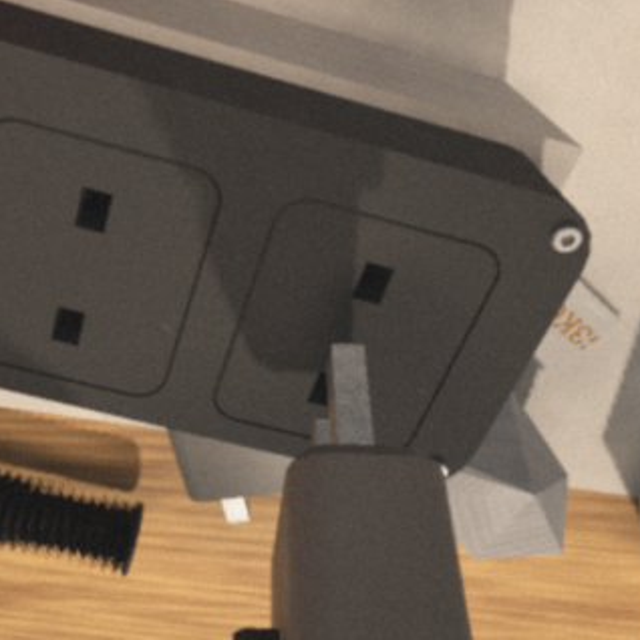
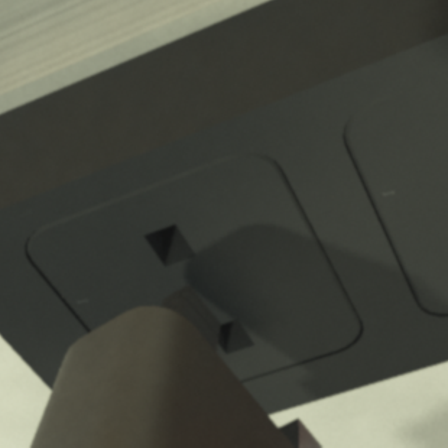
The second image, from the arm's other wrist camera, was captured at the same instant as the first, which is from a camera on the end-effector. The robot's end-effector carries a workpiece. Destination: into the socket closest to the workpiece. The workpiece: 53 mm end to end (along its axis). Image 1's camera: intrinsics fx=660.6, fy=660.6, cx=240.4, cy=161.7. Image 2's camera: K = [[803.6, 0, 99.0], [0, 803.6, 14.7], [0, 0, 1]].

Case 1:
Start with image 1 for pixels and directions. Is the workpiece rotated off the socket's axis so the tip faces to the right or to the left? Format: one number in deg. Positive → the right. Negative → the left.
5

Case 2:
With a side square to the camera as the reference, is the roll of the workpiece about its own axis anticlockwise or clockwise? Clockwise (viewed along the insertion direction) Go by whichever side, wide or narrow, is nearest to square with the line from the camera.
Clockwise

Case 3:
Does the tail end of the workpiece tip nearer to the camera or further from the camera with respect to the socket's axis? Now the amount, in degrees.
Further, 21°

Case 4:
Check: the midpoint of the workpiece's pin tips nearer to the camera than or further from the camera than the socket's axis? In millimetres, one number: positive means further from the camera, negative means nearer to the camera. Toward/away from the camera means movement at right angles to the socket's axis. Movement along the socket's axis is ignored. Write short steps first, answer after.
Image 1: tip at [334, 391], socket at [348, 338]
Image 2: tip at [246, 374], socket at [202, 293]
Let g be the gap along the axis, d the offset away from image 1's camera, and s the offset to the right in image 1
s ≈ -3.4 mm
In image 1 it looks 6.8 mm out along the axis: 0.63 g + 0.77 d + 0.02 s = 6.8
In image 2 it looks 10.0 mm out along the axis: 0.79 g - 0.44 d + 0.42 s = 10.0
Solving: g = 13.4 mm, d = -2.0 mm
=> -2.0

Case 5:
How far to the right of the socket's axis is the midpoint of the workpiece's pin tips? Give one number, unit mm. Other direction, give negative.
-3.4

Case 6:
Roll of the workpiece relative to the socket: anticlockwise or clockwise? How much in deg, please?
Anticlockwise, 15°

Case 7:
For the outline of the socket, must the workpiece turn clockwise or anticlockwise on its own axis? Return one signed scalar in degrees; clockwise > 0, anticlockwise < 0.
15
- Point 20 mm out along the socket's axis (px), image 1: [366, 436]
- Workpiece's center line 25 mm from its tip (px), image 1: [348, 600]
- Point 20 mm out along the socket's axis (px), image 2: [225, 434]
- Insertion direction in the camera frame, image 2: [-0.03, -0.54, 0.84]
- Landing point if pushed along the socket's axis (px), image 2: [229, 286]
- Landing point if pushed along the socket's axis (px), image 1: [326, 331]

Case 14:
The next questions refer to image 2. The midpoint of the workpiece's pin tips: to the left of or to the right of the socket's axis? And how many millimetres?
Right, 3.9 mm

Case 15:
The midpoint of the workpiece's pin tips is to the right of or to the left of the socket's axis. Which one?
Right

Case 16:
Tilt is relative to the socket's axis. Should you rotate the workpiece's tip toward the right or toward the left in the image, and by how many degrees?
Toward the left, 11°

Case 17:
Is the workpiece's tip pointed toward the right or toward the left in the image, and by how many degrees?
Toward the right, 11°

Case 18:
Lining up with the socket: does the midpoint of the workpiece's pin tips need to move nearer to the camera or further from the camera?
Further
